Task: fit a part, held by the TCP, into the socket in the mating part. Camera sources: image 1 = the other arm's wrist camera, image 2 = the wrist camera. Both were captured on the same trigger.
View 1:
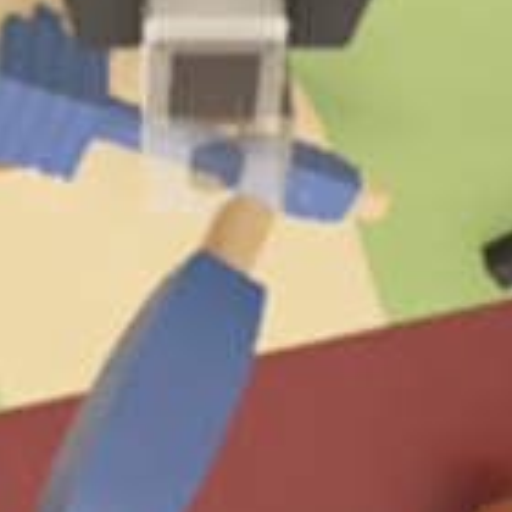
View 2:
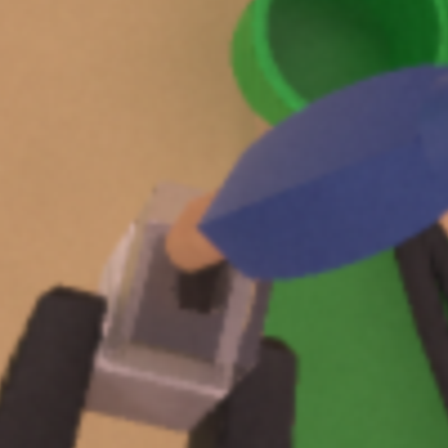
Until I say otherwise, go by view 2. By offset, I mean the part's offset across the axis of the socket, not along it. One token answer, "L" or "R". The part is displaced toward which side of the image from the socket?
L
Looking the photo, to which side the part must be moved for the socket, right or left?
Right
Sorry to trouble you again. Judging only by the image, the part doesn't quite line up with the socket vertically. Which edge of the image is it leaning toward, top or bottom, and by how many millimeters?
Top, 1.9 mm
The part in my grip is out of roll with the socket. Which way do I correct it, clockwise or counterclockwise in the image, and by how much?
Counterclockwise, by 20°.
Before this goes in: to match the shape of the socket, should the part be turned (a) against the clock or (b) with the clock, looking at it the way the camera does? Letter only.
a
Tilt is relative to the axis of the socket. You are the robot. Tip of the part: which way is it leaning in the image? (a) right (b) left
b
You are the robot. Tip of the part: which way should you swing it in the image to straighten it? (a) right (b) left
a
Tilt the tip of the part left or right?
Right
